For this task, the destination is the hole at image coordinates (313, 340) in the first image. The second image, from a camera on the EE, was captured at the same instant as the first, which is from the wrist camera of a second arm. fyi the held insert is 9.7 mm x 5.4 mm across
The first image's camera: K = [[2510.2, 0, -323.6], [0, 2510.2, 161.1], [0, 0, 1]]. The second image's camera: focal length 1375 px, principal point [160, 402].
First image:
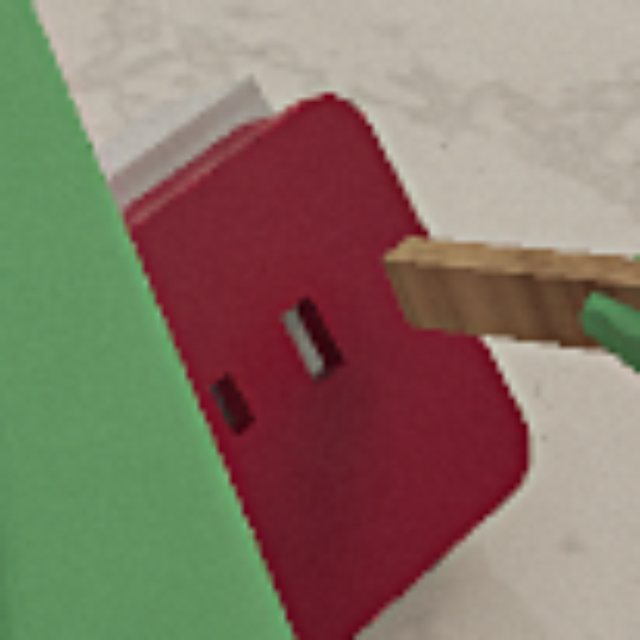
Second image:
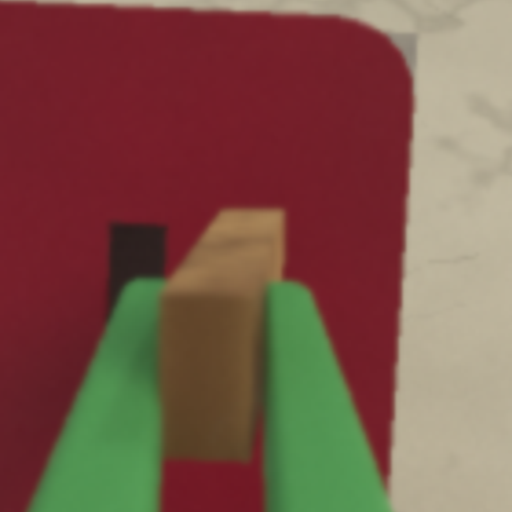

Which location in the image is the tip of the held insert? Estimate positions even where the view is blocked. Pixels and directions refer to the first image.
[409, 281]
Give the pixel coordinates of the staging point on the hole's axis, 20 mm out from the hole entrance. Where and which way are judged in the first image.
[428, 323]
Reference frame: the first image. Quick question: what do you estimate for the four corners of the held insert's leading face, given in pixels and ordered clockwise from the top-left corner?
[381, 259], [410, 236], [437, 303], [409, 326]
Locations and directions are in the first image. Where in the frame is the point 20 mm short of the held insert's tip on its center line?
[535, 295]
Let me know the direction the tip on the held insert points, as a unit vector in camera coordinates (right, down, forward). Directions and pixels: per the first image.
[-0.47, -0.04, 0.88]
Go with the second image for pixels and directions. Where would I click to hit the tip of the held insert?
[251, 265]
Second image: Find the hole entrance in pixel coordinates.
[135, 275]
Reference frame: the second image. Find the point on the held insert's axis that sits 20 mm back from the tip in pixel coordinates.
[235, 305]
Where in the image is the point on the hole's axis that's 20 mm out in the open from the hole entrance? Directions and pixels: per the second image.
[122, 269]
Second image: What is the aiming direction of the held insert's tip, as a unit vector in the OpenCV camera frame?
[0.12, -0.24, 0.96]
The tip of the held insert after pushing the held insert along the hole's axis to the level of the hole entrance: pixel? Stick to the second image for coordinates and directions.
[249, 268]
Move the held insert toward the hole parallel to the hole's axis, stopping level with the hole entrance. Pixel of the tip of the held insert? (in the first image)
[362, 289]
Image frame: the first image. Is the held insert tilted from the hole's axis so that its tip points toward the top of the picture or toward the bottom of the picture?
up
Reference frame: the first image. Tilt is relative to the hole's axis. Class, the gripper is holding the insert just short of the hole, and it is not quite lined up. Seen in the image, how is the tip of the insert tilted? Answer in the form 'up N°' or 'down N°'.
up 12°
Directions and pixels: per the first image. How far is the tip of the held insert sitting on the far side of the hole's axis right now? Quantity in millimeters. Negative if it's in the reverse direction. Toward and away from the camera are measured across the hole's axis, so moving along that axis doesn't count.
9.3
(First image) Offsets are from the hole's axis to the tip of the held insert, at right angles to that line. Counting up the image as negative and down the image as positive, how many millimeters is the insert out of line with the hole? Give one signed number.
-5.3 mm
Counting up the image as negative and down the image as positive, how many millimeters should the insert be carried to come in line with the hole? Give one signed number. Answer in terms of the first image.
+5.3 mm
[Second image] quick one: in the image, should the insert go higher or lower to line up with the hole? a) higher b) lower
b
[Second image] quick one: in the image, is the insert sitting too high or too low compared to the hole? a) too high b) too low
a
